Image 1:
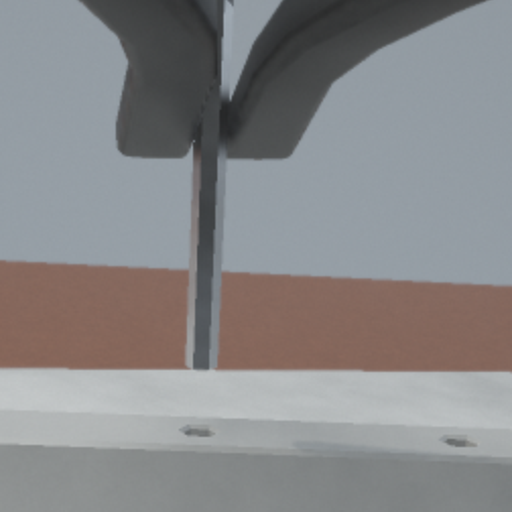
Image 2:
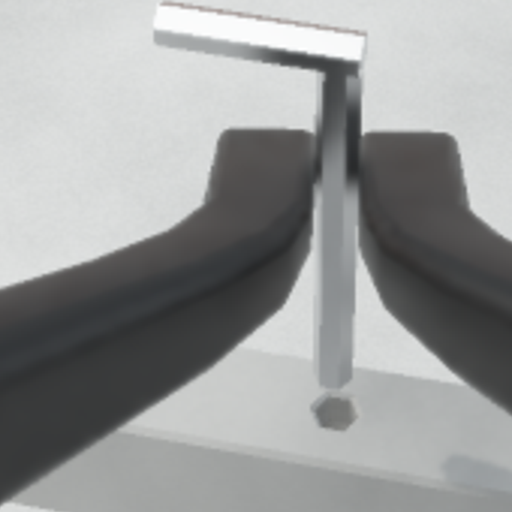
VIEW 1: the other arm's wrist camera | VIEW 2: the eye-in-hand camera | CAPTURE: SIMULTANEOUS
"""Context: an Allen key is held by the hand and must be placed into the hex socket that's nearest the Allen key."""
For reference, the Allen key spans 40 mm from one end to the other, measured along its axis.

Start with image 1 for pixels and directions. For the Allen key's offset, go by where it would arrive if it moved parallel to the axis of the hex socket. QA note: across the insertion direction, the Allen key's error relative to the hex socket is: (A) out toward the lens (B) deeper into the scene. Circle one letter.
A
